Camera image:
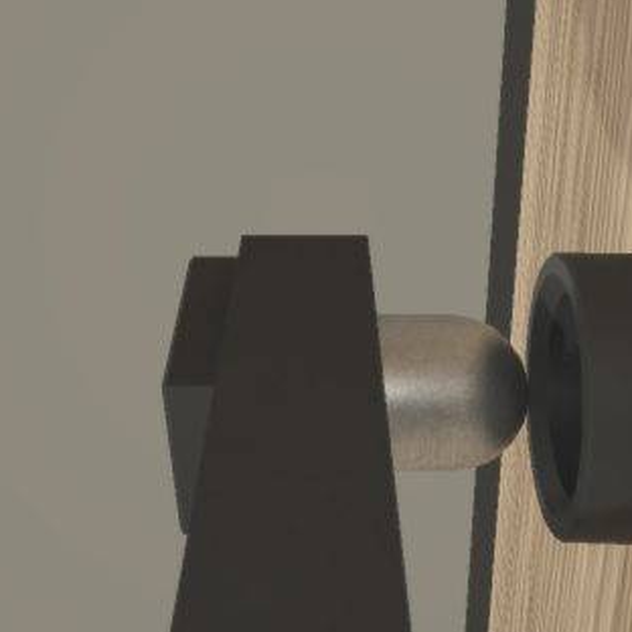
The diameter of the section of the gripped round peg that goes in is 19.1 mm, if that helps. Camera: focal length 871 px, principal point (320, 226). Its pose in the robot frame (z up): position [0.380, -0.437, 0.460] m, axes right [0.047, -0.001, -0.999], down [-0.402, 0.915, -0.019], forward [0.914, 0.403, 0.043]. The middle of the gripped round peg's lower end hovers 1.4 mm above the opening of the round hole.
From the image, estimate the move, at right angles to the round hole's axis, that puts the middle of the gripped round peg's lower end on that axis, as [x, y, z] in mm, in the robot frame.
[-6.7, -4.4, 0.0]

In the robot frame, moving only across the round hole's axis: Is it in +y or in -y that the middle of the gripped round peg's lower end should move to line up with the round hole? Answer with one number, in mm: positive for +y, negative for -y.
-4.4

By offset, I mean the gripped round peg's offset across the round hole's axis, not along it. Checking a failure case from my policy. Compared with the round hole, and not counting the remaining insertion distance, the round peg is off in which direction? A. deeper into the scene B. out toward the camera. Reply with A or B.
A

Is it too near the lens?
No

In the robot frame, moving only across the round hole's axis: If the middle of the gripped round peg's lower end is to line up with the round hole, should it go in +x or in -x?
-x

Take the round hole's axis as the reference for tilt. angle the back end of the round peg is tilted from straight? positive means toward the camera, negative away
+2°

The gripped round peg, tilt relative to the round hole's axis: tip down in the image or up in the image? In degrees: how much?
2 degrees up

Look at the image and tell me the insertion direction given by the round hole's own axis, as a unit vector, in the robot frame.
[0.00, 0.00, -1.00]
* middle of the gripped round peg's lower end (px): (525, 391)
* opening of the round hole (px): (551, 392)
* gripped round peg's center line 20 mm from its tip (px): (364, 391)
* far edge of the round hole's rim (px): (531, 392)
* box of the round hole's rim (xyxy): [531, 290, 577, 499]
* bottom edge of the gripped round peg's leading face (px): (526, 406)
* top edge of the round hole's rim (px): (549, 291)
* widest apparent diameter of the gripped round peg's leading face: 31 px
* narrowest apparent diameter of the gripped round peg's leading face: 7 px
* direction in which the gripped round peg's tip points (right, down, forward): [1.00, 0.00, 0.00]
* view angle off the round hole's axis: 78 degrees
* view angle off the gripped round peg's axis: 77 degrees
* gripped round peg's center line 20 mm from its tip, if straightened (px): (364, 386)
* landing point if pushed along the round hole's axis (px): (537, 391)
